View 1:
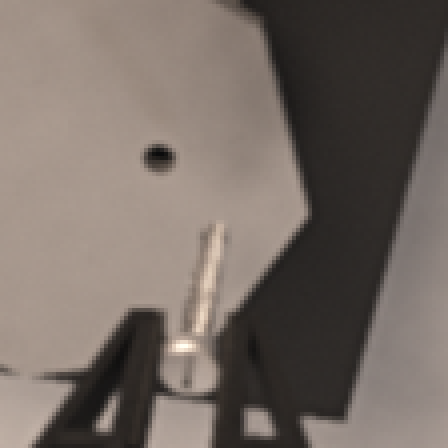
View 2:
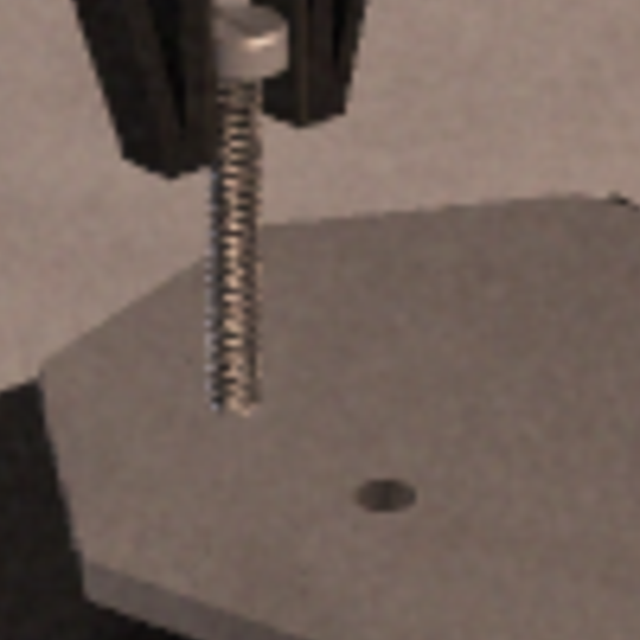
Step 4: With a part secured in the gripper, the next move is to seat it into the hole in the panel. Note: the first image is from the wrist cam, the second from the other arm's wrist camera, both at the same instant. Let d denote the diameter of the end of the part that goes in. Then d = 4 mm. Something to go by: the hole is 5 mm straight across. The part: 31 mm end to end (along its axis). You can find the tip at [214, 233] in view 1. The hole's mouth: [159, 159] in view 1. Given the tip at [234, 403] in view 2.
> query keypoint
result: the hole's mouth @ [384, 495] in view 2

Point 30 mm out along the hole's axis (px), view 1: [127, 280]
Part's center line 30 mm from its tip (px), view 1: [189, 367]
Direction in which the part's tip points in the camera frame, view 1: [0.04, -0.46, 0.89]
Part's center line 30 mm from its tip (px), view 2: [234, 33]
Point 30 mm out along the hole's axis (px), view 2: [381, 138]
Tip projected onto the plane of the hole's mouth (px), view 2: [238, 503]
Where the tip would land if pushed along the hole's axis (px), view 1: [219, 201]
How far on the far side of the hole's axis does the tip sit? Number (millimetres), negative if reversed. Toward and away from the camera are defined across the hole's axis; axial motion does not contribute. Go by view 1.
+5
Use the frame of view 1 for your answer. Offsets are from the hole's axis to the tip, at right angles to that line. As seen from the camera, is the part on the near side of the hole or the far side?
far
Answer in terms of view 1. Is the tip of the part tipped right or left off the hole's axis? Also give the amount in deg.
Right, 1 deg
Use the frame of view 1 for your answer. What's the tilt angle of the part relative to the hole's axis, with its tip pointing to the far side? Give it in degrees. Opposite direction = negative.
+2
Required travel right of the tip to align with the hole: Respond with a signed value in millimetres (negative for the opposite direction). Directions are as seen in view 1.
-10
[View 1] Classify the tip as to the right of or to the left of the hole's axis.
Right
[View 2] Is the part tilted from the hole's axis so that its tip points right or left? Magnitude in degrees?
Left, 2 deg
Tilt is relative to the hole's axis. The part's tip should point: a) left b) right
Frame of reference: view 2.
b
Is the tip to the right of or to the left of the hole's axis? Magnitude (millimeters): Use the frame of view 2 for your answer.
Left, 11 mm
